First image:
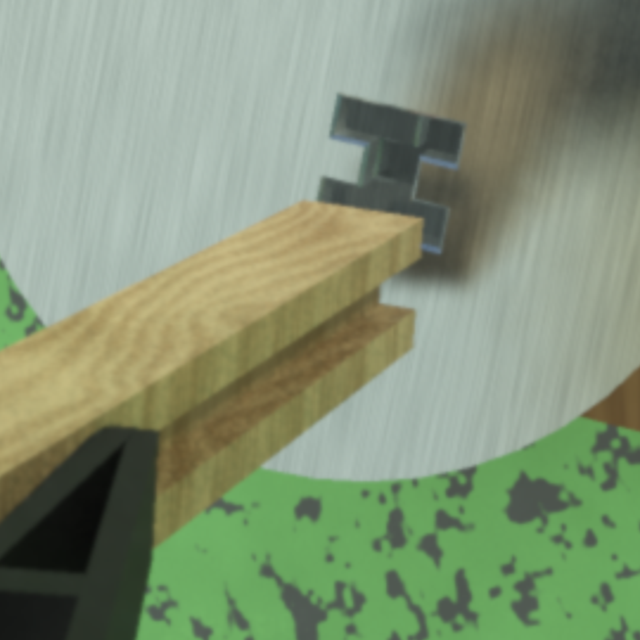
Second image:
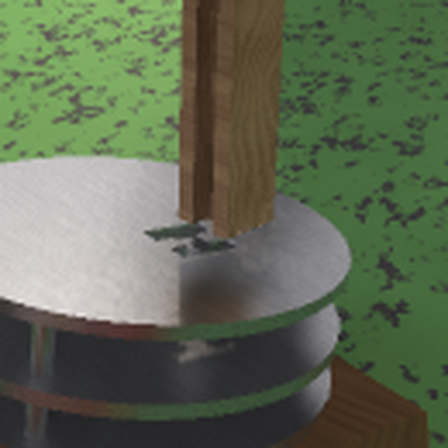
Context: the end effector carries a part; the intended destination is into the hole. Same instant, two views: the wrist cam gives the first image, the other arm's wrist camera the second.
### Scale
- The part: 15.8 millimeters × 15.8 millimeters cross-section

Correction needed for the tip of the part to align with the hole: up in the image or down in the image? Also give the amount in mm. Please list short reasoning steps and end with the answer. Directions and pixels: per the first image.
Tip at (360,271), hole at (389,172)
Gap along the axis ≈ 8.1 mm
Pushed straight in, it lands at (387,249)
Its miss has a component of 76.5 px down in the image
Scale that way ≈ 7.81 px/mm
Offset = 76.5 / 7.81 = 9.8 mm
So: Up, 9.8 mm
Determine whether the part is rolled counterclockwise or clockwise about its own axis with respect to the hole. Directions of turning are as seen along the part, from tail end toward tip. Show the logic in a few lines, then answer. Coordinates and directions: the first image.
Across its tip, its midline runs from (356,330) to (365,213)
Matched to the hole, that would run from (349,328) to (371,214)
So it's rolled about 7° counterclockwise
So: Counterclockwise
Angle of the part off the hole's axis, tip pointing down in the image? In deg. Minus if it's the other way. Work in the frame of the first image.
+1
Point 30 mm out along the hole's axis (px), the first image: (277,253)
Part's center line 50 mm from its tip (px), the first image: (70,453)
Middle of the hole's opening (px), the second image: (191,239)
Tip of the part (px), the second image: (226,221)
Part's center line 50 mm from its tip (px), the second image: (232,14)
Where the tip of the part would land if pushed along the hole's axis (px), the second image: (222,252)
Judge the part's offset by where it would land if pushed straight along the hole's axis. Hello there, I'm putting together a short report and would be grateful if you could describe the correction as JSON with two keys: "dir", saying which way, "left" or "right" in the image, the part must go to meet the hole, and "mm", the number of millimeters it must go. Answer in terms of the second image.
{"dir": "left", "mm": 7.5}
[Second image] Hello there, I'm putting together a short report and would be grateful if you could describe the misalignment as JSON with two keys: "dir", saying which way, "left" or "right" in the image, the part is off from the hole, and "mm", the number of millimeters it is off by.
{"dir": "right", "mm": 7.5}
